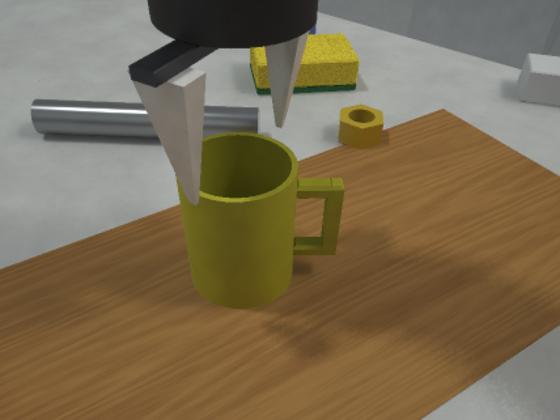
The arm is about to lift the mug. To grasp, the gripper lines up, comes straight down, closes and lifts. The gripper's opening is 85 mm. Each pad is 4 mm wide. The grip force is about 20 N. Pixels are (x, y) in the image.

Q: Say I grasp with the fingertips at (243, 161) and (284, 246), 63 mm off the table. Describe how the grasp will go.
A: It's held firmly, and lifts cleanly.
